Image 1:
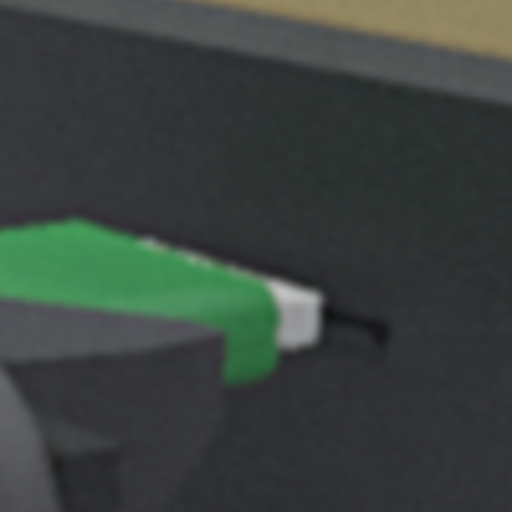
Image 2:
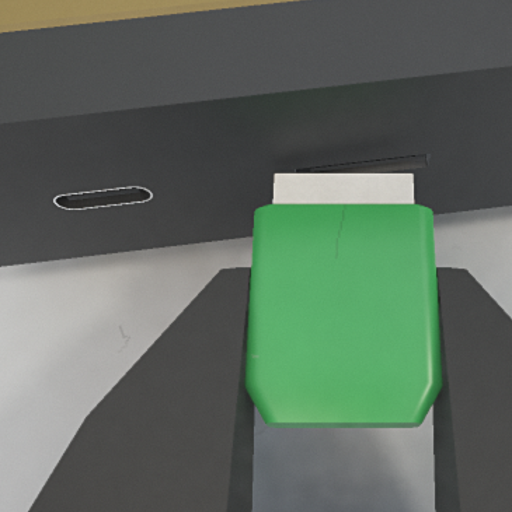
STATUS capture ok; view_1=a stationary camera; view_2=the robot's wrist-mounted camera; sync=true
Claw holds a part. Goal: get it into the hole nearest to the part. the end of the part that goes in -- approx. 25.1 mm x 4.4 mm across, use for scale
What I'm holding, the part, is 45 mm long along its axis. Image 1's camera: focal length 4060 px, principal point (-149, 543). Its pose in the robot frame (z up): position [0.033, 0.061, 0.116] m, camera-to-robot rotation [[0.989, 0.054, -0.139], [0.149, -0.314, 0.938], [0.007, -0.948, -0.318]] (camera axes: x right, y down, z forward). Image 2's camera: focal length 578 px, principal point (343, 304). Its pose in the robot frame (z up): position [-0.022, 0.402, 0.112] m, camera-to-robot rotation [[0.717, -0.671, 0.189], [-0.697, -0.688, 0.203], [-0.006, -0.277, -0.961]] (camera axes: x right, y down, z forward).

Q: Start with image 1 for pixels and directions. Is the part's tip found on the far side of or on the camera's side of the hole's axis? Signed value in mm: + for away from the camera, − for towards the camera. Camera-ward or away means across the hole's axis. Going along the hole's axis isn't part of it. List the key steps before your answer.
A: Image 1: tip at (228, 290), hole at (284, 321)
Image 2: tip at (343, 179), hole at (363, 167)
Let g be the gap along the axis, d the offset away from image 1's camera, and s the offset downward in image 1
s ≈ -4.3 mm
In image 1 it looks 4.3 mm out along the axis: 0.66 g + 0.75 d + 0.01 s = 4.3
In image 2 it looks -3.9 mm across the axis (right is positive): -0.96 d + 0.29 s = -3.9
Solving: g = 3.4 mm, d = 2.8 mm
=> 2.8

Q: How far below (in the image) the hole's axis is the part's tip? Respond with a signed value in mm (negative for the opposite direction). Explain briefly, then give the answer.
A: Tip at (228, 290), hole at (284, 321)
Gap along the axis ≈ 3.4 mm
Pushed straight in, it lands at (251, 283)
Its miss has a component of 45.1 px up in the image
Scale that way ≈ 10.39 px/mm
Offset = 45.1 / 10.39 = 4.3 mm
=> -4.3

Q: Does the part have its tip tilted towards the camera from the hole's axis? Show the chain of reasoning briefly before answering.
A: If it were straight, the part would be seen about 42° from end-on
It's seen about 48° from end-on
Its tail end leans 48 - 42 = 6° away from the camera, so its tip points towards the camera
=> Yes
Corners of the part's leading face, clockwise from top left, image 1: (143, 240), (321, 296), (317, 342), (140, 284)
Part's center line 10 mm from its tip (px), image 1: (150, 301)
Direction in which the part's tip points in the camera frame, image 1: [0.79, -0.14, 0.59]
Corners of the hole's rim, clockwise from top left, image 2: (295, 169), (431, 153), (428, 166), (297, 182)
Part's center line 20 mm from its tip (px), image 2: (343, 279)
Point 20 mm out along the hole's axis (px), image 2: (378, 265)
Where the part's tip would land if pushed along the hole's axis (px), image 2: (341, 162)
